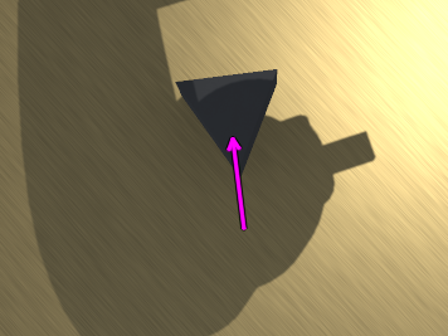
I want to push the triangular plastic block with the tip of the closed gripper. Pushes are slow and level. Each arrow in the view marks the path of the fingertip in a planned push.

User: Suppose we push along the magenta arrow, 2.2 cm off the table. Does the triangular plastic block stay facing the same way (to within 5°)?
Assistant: Yes
